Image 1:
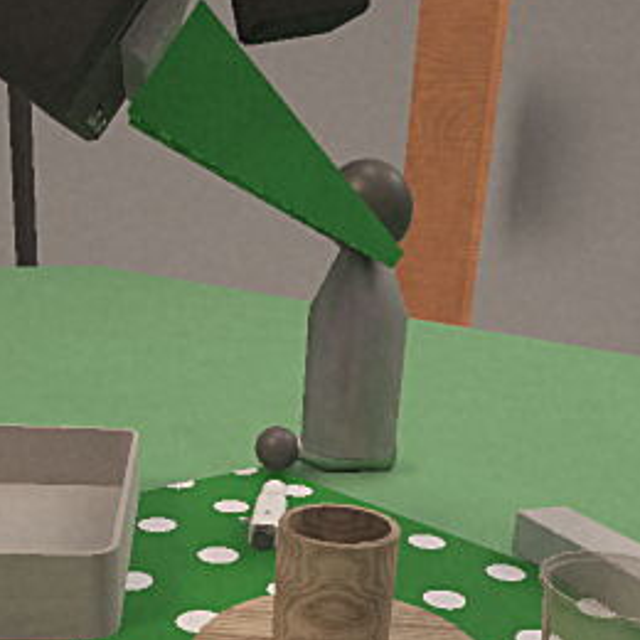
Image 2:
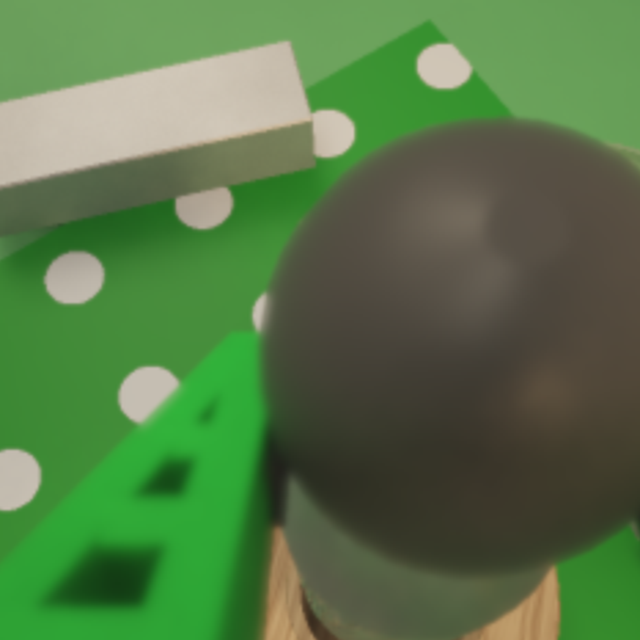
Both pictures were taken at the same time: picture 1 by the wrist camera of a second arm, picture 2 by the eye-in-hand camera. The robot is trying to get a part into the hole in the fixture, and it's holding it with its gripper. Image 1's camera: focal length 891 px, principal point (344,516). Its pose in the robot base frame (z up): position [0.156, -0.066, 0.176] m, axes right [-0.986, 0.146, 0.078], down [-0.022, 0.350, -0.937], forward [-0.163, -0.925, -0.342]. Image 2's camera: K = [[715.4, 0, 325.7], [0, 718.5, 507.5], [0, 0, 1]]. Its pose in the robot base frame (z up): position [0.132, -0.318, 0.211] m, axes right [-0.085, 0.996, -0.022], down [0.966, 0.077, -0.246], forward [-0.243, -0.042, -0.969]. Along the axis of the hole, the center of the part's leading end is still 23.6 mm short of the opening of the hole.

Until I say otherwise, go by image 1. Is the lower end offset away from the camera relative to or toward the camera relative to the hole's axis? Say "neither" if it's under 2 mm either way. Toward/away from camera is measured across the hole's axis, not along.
neither

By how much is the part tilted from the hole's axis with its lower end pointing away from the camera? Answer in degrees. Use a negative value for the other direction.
0

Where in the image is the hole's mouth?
(339,524)

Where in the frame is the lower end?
(347,447)

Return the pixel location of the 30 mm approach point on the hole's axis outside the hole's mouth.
(347,426)

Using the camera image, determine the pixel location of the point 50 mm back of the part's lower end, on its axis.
(362,269)

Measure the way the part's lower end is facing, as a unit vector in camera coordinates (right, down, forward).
[-0.08, 0.94, 0.34]

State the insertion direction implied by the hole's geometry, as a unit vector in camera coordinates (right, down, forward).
[-0.08, 0.94, 0.34]

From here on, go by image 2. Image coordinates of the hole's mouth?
(387,588)

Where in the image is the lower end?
(393,561)

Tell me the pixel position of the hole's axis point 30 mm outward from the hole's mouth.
(401,558)

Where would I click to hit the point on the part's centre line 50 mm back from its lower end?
(437,450)

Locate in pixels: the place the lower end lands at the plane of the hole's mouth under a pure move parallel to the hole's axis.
(384,584)

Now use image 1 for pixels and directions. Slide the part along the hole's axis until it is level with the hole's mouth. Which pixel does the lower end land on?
(341,523)

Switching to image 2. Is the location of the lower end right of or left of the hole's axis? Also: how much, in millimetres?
Left, 0.6 mm
